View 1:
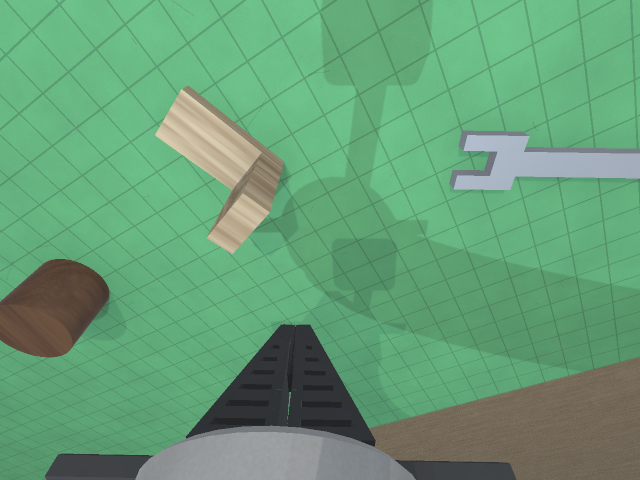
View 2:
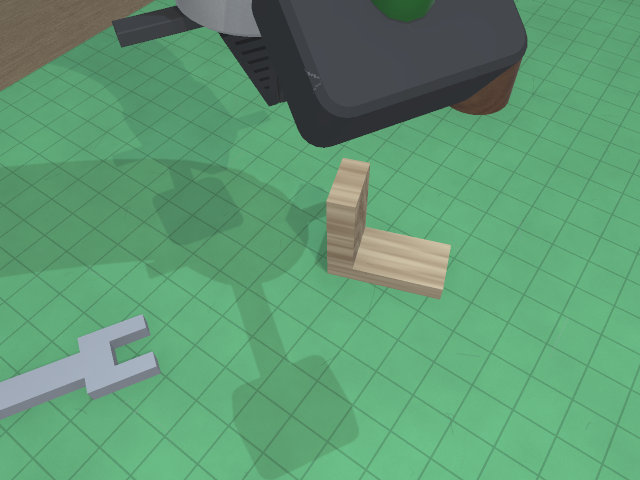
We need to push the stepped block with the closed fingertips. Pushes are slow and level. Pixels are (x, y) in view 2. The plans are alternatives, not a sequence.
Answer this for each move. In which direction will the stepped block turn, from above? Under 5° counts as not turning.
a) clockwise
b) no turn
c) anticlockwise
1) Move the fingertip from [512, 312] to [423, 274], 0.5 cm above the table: b
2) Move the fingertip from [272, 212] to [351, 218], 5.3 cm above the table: c
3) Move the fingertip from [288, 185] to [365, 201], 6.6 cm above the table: c
